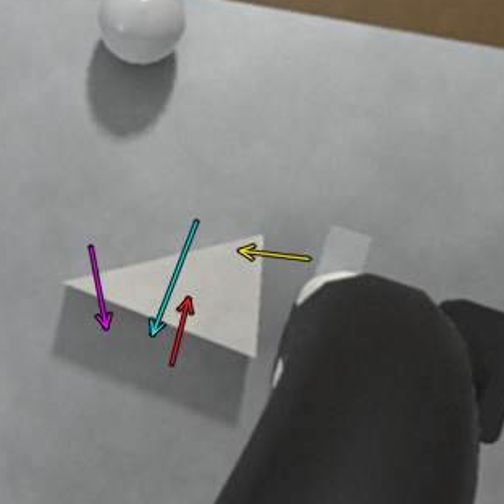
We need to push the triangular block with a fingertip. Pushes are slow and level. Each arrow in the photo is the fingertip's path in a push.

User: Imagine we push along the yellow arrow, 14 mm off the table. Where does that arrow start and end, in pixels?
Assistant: From (309, 259) to (240, 250)

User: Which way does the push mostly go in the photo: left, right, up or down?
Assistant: left

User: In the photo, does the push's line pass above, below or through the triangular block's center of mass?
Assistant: Above it

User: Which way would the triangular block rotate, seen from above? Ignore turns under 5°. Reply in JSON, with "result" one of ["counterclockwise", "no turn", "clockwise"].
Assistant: {"result": "counterclockwise"}
